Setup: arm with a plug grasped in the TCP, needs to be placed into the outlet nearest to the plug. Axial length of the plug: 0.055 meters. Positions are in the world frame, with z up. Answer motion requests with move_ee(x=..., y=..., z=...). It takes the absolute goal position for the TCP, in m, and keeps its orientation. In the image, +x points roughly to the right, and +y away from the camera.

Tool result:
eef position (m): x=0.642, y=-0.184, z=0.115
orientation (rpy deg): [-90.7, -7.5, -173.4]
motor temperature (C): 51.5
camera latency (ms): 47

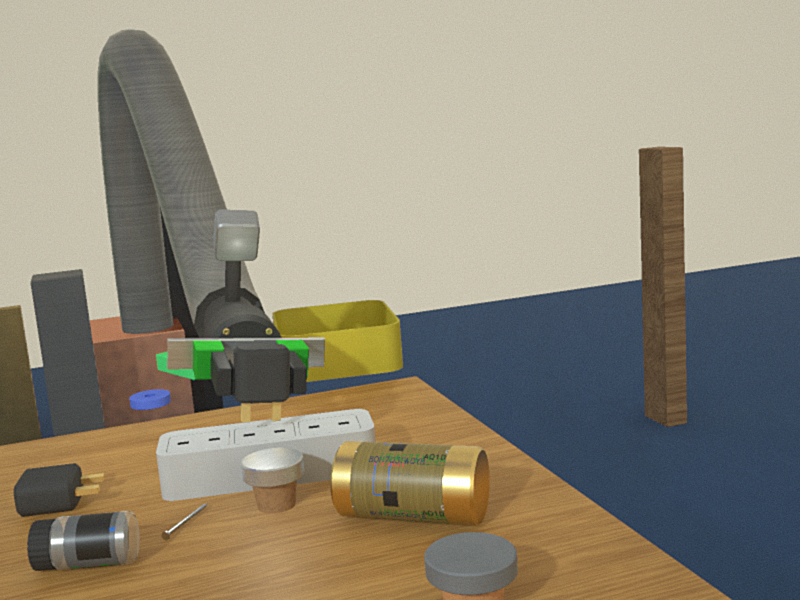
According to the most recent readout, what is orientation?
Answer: [-90.7, -7.5, -173.4]
